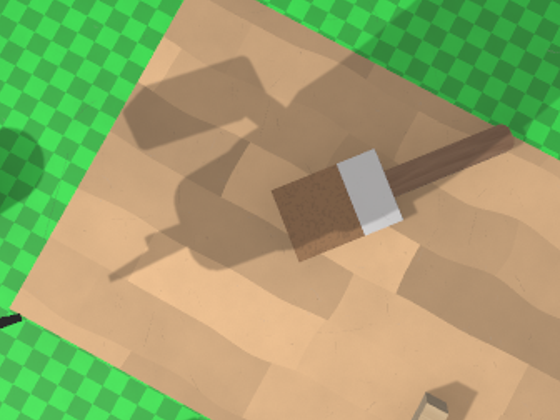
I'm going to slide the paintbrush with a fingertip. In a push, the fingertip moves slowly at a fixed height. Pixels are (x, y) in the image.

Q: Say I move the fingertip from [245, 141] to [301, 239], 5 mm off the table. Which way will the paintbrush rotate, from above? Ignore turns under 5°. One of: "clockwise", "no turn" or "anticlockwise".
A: anticlockwise
